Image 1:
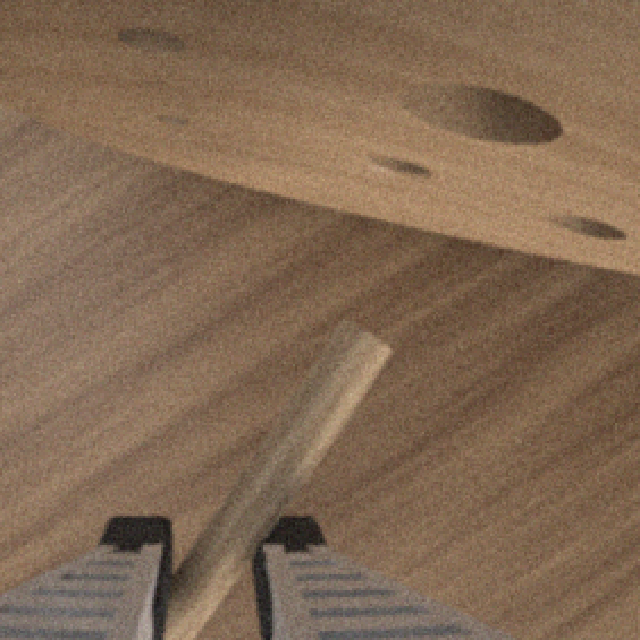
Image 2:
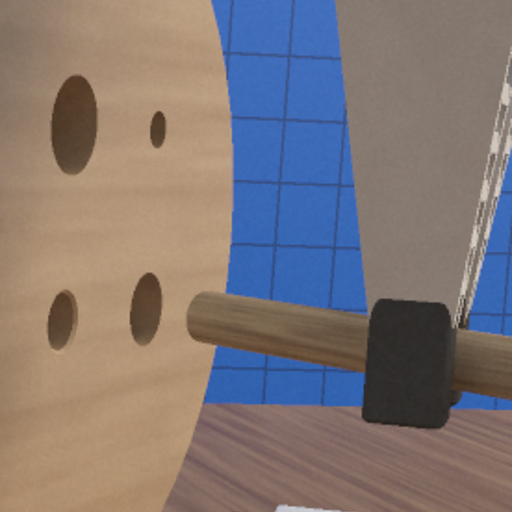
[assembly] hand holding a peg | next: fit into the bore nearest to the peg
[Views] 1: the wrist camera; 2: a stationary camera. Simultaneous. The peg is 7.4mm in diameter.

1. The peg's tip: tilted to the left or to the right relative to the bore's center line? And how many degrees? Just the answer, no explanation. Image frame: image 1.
21 deg right

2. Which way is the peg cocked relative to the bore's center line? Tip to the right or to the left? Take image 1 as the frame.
Right

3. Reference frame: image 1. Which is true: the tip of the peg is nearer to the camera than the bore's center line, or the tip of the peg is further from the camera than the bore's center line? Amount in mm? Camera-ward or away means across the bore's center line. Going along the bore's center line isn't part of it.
3.0 mm nearer

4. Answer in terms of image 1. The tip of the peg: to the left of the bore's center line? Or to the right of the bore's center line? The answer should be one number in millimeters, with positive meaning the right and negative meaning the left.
0.7

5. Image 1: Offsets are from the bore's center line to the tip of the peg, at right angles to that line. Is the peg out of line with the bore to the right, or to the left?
right

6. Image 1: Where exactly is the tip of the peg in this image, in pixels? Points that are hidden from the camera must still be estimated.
x=368, y=334

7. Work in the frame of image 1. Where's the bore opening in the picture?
x=396, y=167

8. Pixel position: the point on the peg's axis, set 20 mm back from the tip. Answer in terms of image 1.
x=281, y=465

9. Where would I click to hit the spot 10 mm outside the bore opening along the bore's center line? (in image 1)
x=382, y=240

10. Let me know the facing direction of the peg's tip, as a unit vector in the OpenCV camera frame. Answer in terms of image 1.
[0.53, -0.82, -0.20]

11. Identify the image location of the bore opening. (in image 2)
x=62, y=322

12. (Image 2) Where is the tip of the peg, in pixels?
x=204, y=316

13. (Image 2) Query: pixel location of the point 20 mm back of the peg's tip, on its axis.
x=315, y=335

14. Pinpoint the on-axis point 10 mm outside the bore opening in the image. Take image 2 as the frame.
x=124, y=329

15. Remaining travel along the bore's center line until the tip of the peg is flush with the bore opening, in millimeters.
22.4 mm

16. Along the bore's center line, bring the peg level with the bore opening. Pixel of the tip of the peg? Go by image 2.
x=64, y=301

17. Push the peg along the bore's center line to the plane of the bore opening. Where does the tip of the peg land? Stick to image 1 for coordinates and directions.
x=402, y=163
